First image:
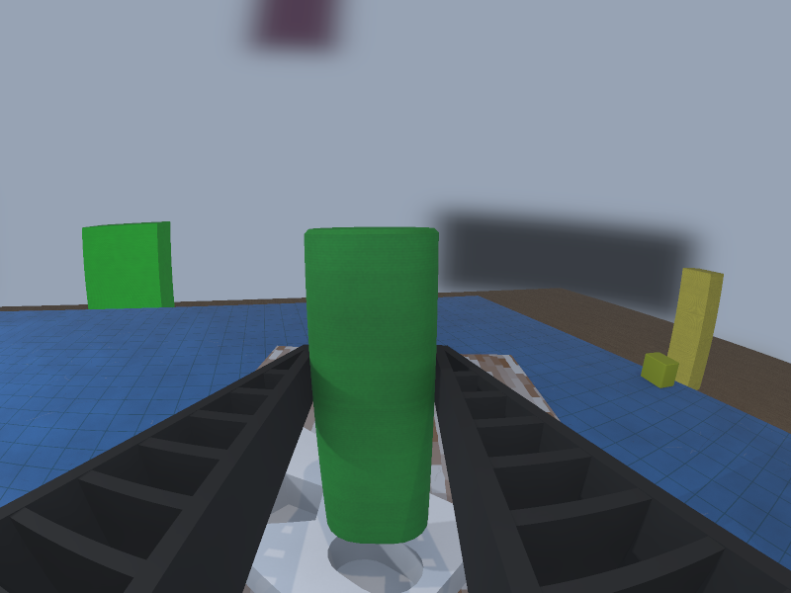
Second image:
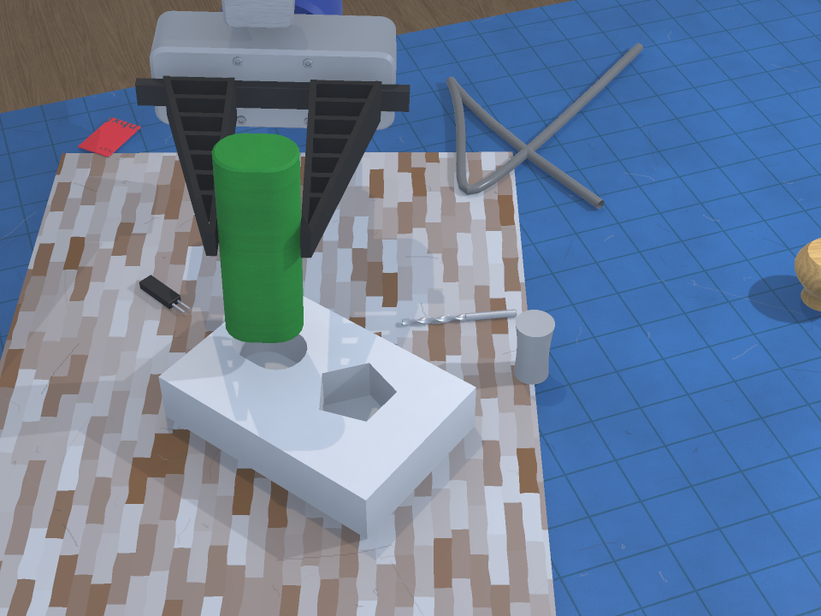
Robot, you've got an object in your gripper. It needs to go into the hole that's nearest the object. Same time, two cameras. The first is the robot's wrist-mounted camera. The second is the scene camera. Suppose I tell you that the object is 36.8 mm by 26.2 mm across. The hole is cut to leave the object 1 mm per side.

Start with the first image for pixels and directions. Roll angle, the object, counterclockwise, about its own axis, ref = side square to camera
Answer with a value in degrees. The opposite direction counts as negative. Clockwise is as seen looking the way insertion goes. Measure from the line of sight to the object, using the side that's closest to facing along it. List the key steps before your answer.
Across its lower end, its midline runs from (331, 518) to (424, 520)
Square to the camera, that would run from (331, 520) to (423, 518)
So it's rolled about 4° clockwise
So: -4

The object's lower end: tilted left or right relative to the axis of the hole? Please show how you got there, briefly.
Lower end at (377, 520)
50 mm back along its center line: (373, 404)
If it were straight, that would be at (380, 406)
The difference has a component of 6.2 px left
At about 3.29 px/mm, that's 6.2 / 3.29 = 1.9 mm
Its rear end leans asin(1.9 / 50) = 2° that way, so its lower end points right
So: Right

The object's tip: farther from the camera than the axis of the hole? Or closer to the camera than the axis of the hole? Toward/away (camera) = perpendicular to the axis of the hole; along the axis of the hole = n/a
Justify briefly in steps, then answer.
The first image: lower end at (377, 520), hole at (374, 559)
The second image: lower end at (264, 324), hole at (269, 344)
Let g be the gap along the axis, d the offset away from the first image's camera, and s the offset to the right in the first image
s ≈ 0.8 mm
In the first image it looks 15.1 mm out along the axis: 0.62 g + 0.79 d = 15.1
In the second image it looks 9.3 mm out along the axis: 0.71 g - 0.7 d + 0.07 s = 9.3
Solving: g = 18.0 mm, d = 5.0 mm
So: Farther

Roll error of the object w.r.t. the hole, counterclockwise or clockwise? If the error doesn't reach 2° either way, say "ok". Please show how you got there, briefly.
Across its lower end, its midline runs from (331, 518) to (424, 520)
Matched to the hole, that would run from (343, 501) to (415, 540)
So it's rolled about 37° counterclockwise
So: Counterclockwise

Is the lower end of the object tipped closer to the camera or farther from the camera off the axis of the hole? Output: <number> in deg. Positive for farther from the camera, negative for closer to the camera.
-1
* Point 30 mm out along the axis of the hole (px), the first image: (375, 507)
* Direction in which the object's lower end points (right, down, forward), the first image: [0.00, 0.98, 0.18]
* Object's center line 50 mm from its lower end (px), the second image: (260, 245)
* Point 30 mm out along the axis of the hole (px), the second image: (264, 298)
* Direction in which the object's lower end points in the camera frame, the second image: [-0.04, 0.72, 0.70]
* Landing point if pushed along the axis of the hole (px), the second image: (267, 351)
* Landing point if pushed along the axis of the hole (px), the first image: (376, 550)

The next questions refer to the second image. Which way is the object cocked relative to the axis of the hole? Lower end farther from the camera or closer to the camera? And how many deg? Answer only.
Farther, 1°
